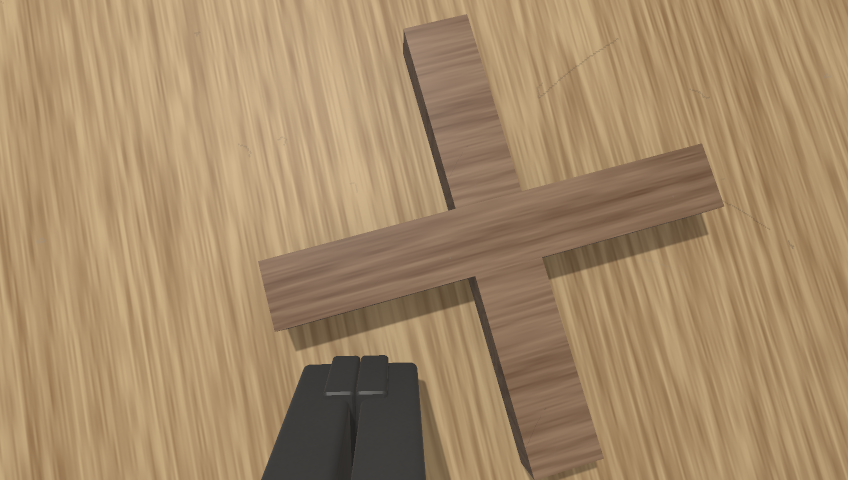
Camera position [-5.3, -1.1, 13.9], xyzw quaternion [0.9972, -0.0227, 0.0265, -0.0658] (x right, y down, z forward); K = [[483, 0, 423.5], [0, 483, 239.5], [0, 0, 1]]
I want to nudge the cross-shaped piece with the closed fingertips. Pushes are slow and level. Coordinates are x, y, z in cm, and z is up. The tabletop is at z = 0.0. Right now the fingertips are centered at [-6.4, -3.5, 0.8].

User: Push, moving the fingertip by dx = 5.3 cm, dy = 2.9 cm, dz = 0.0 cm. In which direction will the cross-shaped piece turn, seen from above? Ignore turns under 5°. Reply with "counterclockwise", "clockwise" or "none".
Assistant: counterclockwise
